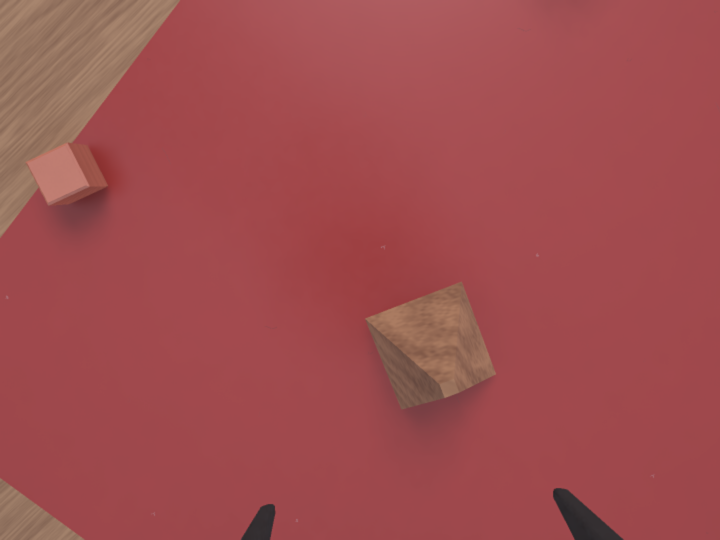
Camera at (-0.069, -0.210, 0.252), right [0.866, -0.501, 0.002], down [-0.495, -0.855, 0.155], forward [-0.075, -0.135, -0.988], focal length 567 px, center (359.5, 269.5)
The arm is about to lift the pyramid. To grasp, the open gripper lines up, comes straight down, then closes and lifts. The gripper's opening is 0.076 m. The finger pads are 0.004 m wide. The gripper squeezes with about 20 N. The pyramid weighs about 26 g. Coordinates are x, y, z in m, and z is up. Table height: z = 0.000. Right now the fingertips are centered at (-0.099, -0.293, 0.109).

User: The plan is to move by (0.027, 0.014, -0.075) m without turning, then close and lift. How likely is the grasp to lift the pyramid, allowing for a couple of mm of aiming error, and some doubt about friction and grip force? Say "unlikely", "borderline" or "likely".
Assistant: unlikely

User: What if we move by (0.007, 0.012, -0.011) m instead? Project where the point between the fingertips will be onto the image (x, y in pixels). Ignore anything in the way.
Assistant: (411, 436)

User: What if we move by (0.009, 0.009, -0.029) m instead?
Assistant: (417, 415)
